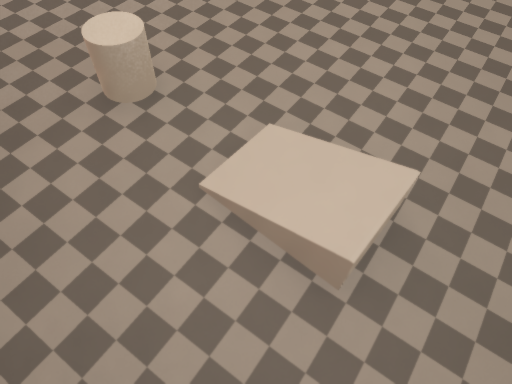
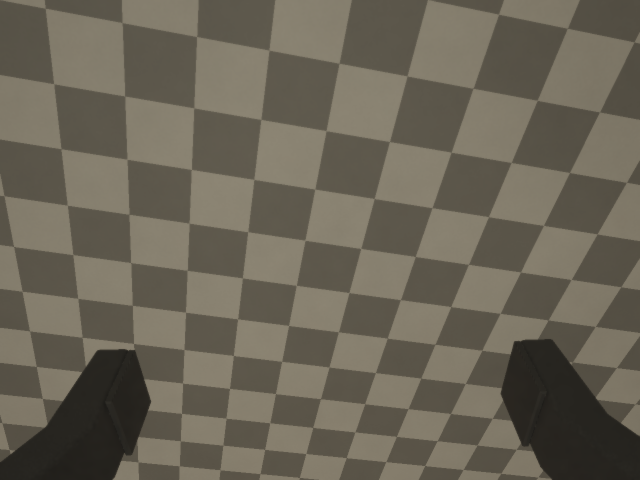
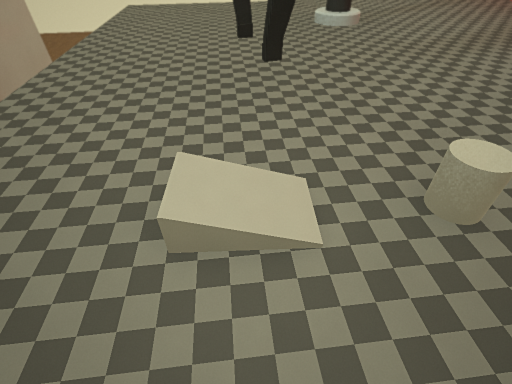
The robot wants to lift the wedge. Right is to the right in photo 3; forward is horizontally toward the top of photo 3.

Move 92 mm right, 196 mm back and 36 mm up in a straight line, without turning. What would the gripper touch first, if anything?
Nothing
